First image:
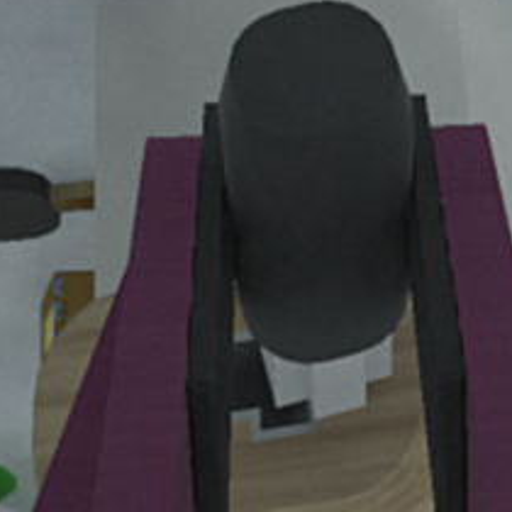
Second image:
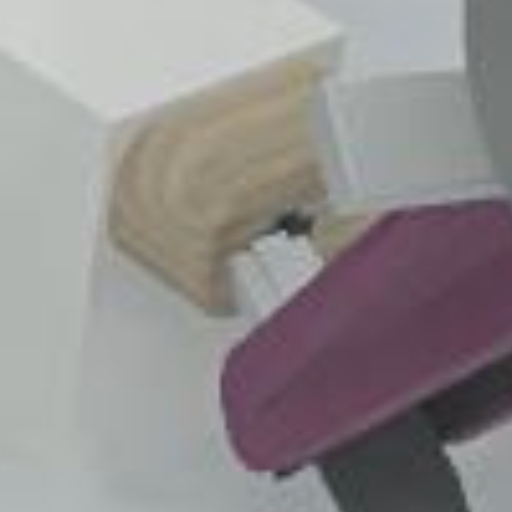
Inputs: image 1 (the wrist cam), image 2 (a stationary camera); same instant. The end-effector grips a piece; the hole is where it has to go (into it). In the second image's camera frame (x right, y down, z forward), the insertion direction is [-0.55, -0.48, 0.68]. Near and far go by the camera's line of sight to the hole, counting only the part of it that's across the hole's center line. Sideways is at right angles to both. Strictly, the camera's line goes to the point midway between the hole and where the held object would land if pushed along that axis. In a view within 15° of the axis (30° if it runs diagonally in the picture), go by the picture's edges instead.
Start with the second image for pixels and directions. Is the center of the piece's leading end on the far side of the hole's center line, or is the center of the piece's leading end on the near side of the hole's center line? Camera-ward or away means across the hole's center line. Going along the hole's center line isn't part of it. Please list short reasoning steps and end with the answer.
The second image: leading end at (266, 260), hole at (281, 244)
The first image: leading end at (325, 360), hole at (281, 369)
Let g be the gap along the axis, d the offset away from the second image's camera, and s the offset downward in the second image
s ≈ 3.2 mm
In the second image it looks -0.4 mm out along the axis: 0.84 g + 0.54 d = -0.4
In the first image it looks -3.2 mm out along the axis: 0.42 g + 0.91 d - 0.04 s = -3.2
Solving: g = 2.4 mm, d = -4.5 mm
Answer: Near side
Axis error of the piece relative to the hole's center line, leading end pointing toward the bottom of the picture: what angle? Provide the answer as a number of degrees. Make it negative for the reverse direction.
-20
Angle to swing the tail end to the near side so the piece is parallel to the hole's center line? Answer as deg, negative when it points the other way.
-8
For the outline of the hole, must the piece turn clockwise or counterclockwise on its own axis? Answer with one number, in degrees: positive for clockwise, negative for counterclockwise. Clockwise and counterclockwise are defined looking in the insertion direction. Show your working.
Across its leading end, its midline runs from (228, 271) to (304, 249)
Matched to the hole, that would run from (229, 265) to (303, 256)
So it's rolled about 14° counterclockwise
Answer: 14
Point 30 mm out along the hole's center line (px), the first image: (162, 286)
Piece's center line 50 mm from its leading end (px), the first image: (314, 82)
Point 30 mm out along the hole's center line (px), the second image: (435, 349)
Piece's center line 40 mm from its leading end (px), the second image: (383, 466)
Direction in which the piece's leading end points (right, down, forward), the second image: [-0.24, -0.68, 0.69]
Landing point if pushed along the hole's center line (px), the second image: (255, 252)
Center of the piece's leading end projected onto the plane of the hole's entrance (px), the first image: (333, 366)
